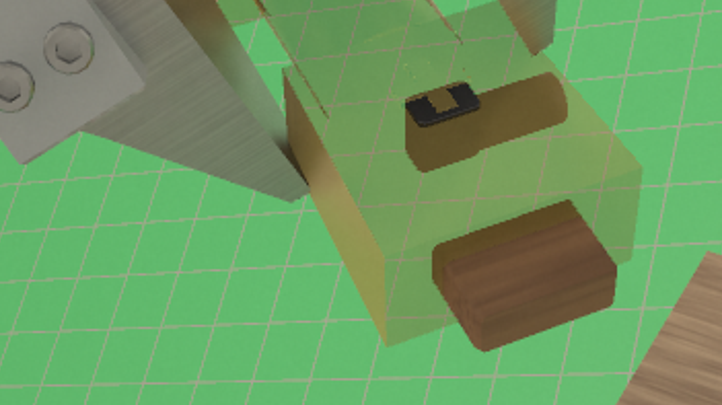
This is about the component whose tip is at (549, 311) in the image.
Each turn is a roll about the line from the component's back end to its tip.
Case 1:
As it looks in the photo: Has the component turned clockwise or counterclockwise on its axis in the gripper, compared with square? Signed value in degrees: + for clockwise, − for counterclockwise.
+25
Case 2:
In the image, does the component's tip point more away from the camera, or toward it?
Toward
